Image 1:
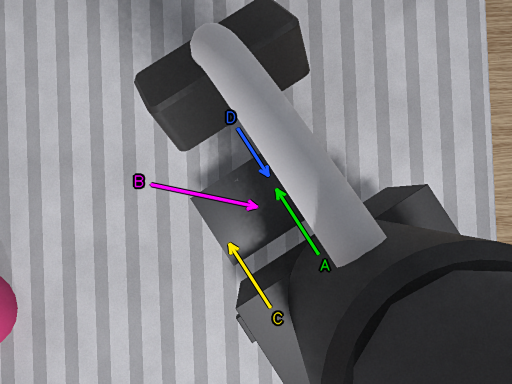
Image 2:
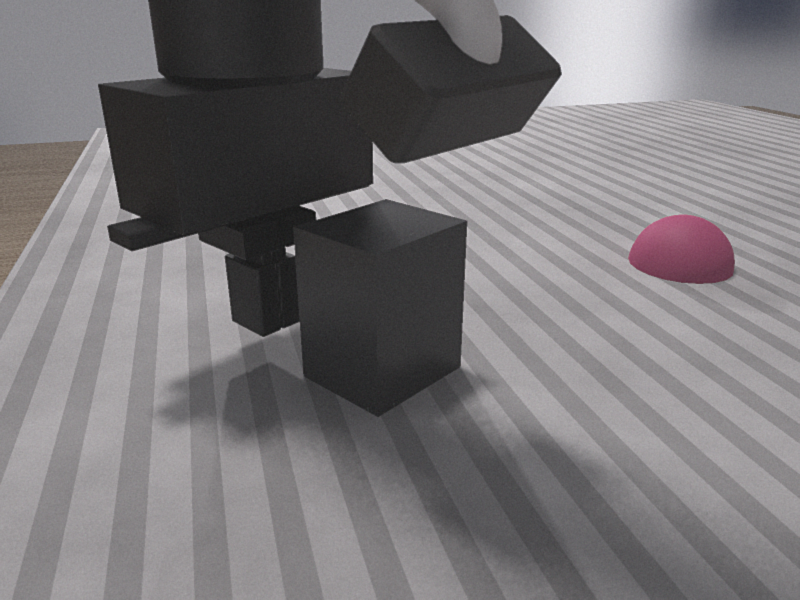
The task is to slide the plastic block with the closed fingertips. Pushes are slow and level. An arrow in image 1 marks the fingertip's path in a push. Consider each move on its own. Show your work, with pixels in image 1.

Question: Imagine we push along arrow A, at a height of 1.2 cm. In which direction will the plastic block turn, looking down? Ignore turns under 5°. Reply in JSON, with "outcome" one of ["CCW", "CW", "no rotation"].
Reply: Center of mass: (251, 205)
Path: (318, 253) to (276, 189)
Looking along the push, its line passes 1.8 cm right of the center of mass.
Pushing on the right turns it counterclockwise.
Answer: {"outcome": "CCW"}

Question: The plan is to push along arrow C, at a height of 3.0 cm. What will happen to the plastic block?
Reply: Center of mass: (251, 205)
Path: (270, 307) to (229, 244)
Looking along the push, its line passes 2.3 cm left of the center of mass.
Pushing on the left turns it clockwise.
Answer: It slides, and turns clockwise by about 25° (seen from above).
